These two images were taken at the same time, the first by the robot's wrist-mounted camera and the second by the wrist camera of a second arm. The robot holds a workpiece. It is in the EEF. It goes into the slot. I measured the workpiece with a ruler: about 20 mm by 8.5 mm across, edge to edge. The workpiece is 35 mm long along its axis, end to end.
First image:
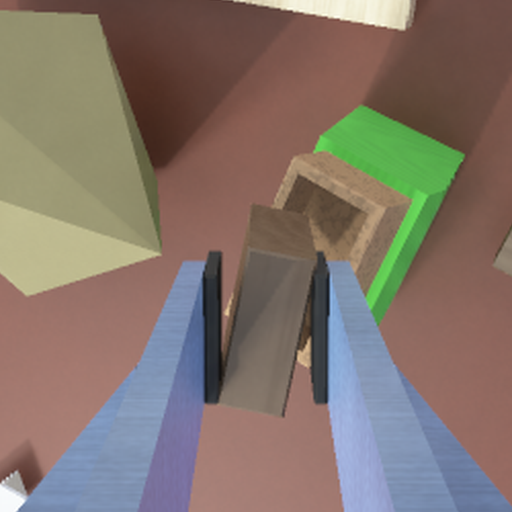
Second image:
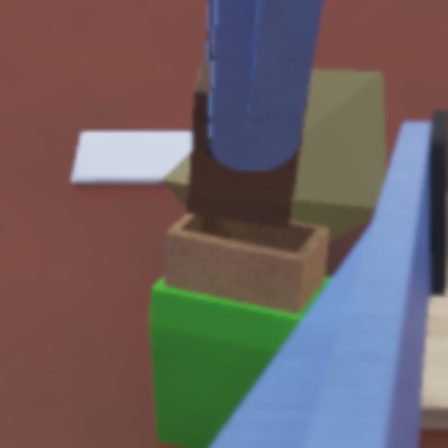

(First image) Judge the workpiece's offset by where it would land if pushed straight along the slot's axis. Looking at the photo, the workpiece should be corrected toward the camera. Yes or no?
Yes
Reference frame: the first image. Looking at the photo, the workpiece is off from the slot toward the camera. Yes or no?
No
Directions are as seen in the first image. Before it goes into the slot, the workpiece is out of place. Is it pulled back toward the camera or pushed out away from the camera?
Pushed out
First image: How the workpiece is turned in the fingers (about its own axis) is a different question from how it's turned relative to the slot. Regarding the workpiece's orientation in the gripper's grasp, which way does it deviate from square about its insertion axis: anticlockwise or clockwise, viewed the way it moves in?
Clockwise
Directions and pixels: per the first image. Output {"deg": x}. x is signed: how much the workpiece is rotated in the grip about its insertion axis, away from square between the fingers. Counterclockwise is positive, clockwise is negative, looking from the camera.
{"deg": -12}
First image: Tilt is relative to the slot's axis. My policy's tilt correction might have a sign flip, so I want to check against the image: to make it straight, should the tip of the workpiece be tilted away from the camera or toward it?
The tip should be tilted toward the camera.
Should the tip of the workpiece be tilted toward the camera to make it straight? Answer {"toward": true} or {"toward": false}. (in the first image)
{"toward": true}
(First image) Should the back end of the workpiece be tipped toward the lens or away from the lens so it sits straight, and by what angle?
Away from the lens, 24°
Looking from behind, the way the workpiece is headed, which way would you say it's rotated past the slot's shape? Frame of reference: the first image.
Counterclockwise.
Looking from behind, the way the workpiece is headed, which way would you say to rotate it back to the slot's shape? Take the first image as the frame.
Clockwise.
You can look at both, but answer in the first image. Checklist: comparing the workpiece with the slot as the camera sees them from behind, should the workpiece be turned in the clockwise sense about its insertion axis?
Yes
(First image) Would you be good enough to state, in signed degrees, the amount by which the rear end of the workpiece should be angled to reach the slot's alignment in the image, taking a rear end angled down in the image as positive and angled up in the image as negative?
-11°
